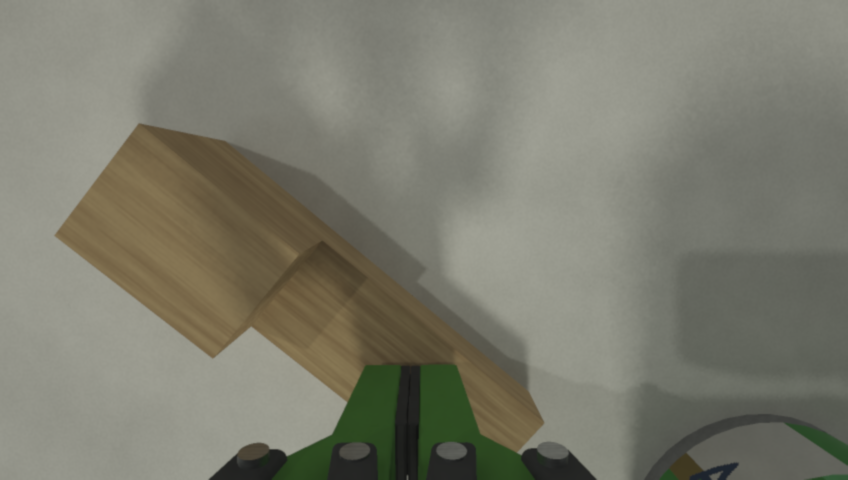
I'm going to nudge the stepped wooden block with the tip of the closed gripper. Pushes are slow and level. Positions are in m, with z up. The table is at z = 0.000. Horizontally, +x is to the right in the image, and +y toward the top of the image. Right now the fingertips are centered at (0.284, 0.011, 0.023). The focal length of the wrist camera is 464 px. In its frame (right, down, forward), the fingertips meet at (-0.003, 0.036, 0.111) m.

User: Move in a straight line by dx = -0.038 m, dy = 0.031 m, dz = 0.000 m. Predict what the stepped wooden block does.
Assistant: It slides along with almost no turn.
